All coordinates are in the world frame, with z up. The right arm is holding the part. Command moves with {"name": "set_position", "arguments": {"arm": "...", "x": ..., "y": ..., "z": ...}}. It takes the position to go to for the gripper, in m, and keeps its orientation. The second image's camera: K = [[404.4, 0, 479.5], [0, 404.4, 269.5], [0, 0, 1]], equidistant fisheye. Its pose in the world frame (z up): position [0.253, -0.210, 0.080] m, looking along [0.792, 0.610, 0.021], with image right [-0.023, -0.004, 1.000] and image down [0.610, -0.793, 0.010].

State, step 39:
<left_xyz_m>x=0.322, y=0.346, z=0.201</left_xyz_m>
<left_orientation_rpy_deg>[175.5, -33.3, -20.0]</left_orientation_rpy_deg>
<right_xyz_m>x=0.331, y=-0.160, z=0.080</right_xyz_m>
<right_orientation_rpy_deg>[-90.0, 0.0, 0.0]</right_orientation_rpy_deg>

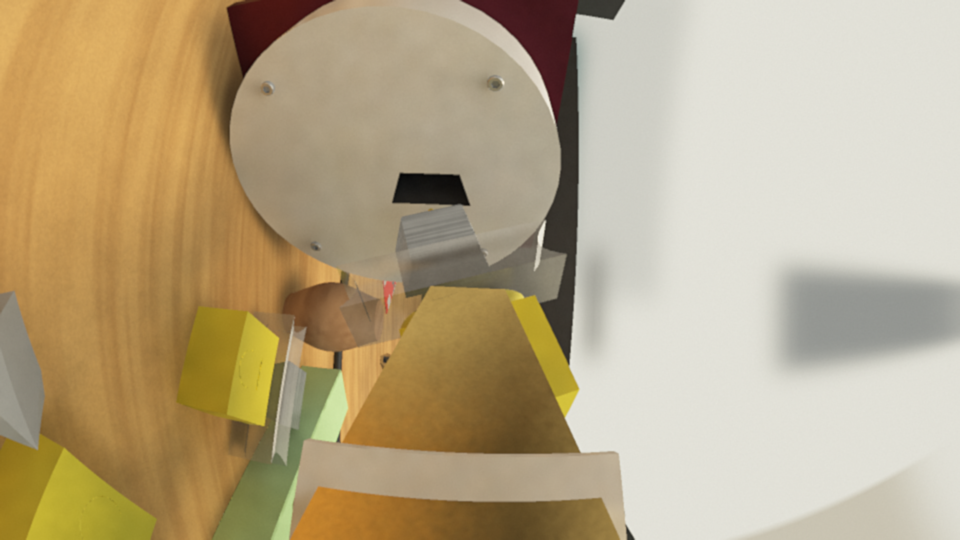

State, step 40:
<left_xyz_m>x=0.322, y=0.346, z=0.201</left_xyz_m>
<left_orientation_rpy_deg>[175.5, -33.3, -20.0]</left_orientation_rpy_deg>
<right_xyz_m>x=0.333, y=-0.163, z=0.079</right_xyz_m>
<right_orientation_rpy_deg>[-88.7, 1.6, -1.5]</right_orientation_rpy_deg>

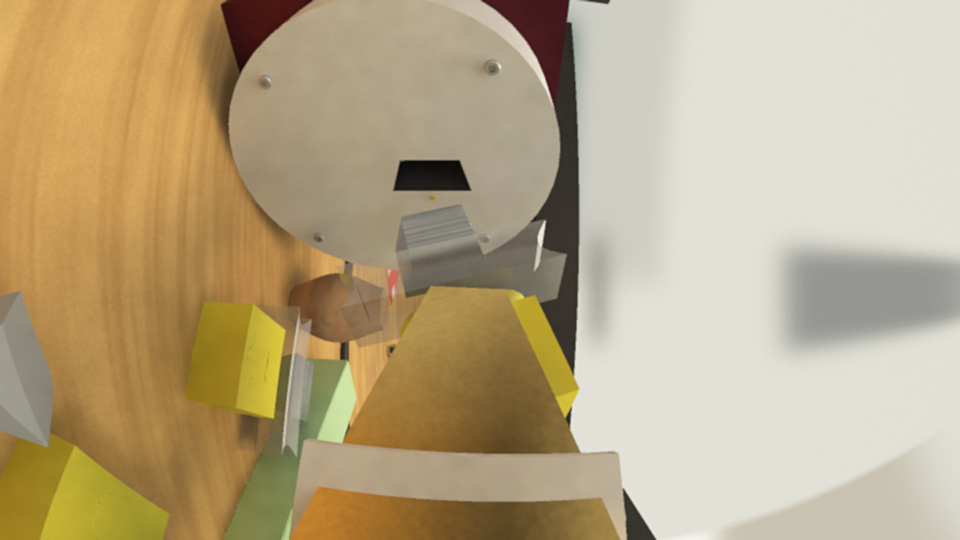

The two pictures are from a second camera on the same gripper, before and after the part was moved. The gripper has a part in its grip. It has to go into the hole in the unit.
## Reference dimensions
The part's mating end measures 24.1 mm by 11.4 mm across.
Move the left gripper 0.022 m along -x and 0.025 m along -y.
{"name": "set_position", "arguments": {"arm": "left", "x": 0.300, "y": 0.321, "z": 0.201}}
